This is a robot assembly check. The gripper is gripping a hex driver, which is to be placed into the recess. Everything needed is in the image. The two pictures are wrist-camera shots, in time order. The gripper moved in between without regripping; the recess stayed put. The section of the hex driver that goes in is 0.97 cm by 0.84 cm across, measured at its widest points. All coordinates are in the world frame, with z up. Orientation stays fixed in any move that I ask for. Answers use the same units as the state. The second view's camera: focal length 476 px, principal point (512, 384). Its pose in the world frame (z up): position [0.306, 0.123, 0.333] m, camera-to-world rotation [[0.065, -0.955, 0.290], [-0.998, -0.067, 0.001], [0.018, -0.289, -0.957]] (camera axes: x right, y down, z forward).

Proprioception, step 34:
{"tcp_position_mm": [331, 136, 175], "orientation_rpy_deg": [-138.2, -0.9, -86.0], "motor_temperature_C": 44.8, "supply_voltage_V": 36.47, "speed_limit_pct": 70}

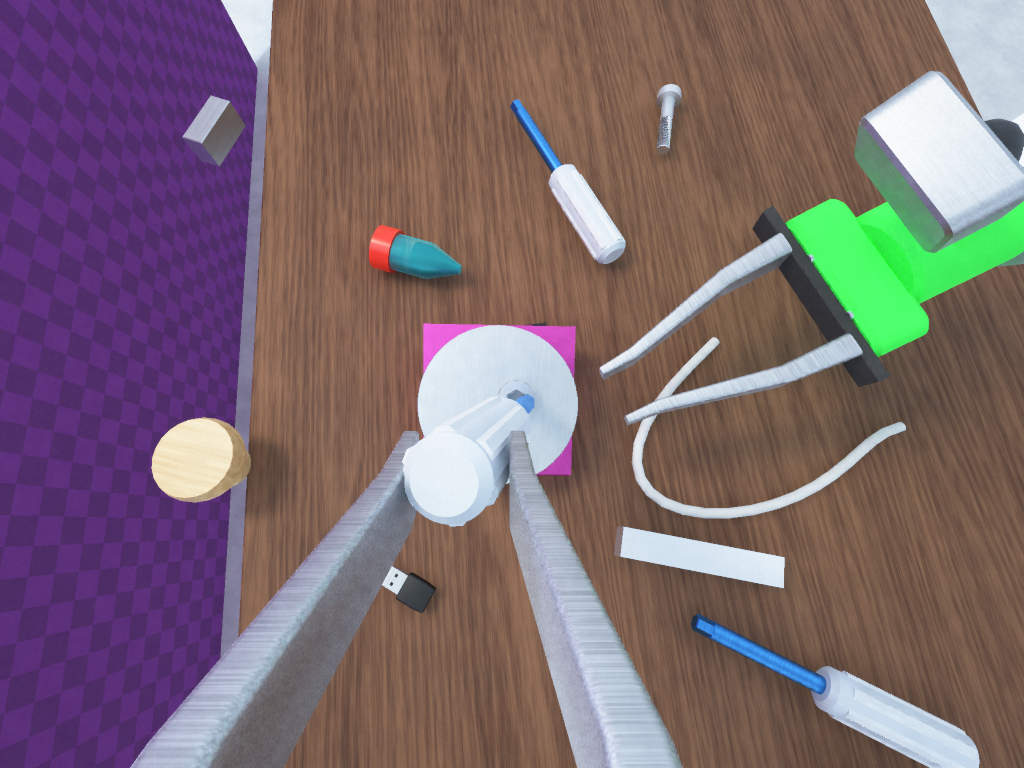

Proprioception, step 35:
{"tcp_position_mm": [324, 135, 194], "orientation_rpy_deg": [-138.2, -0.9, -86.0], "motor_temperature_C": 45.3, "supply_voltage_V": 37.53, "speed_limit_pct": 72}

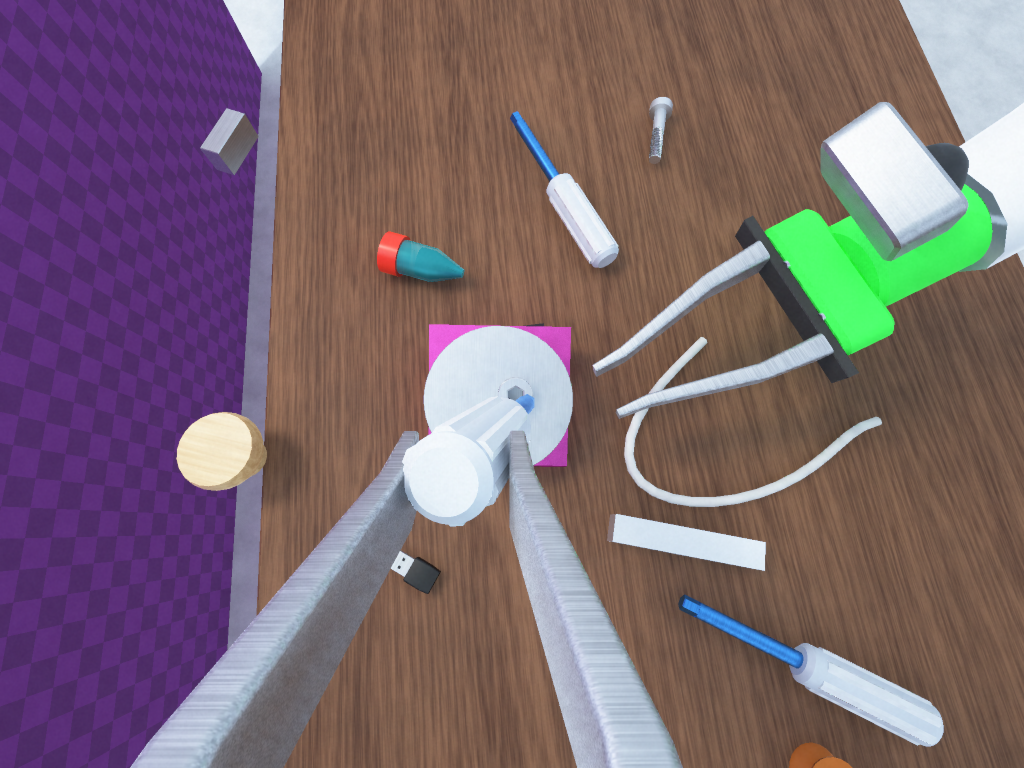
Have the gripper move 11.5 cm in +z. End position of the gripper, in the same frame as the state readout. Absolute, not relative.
[324, 135, 309]
